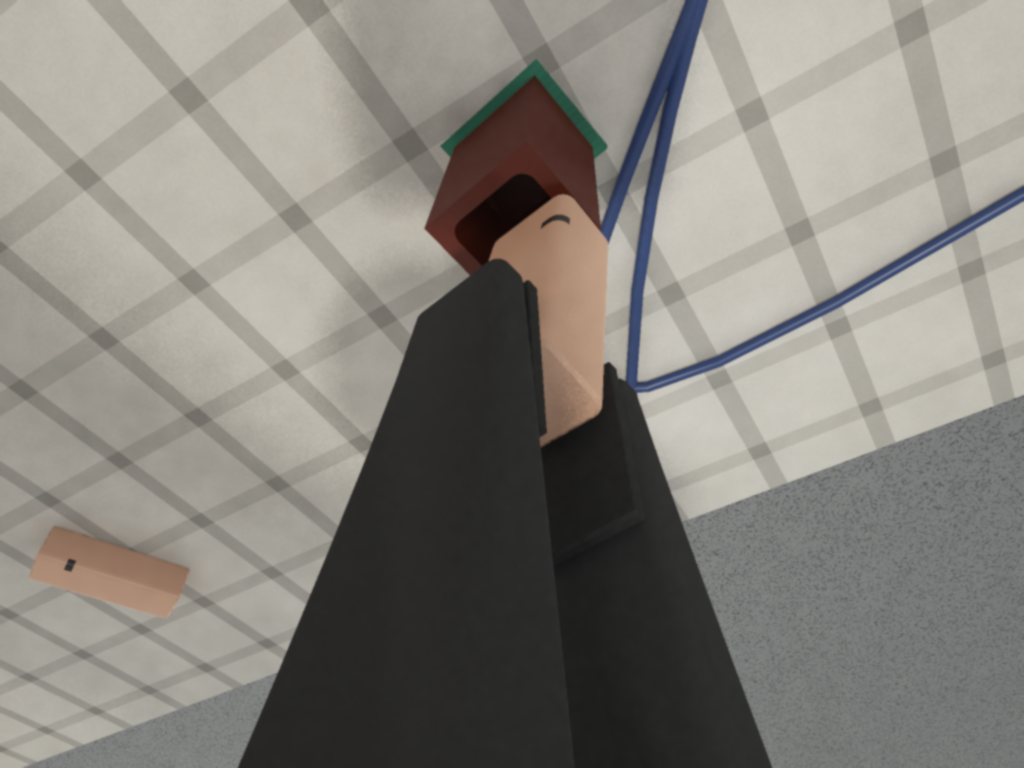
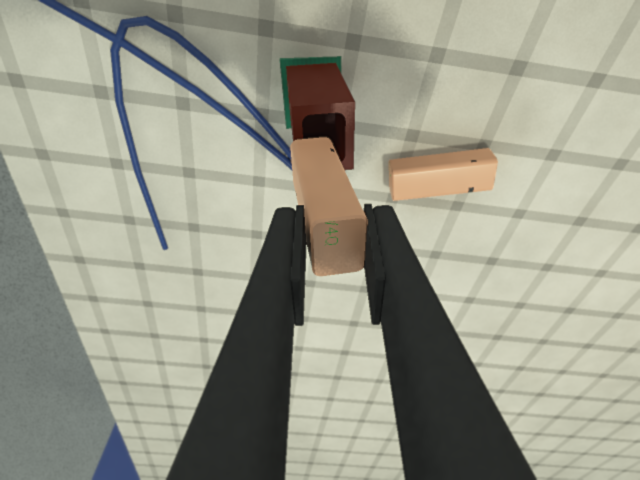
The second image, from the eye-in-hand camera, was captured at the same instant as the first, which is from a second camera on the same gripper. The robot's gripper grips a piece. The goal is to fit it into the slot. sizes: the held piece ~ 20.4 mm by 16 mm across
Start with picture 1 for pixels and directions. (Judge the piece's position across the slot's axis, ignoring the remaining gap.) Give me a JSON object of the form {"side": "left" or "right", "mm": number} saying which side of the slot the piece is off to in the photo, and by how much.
{"side": "right", "mm": 8.4}
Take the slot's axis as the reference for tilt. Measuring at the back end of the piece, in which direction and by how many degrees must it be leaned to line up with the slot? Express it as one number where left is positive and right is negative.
-4°
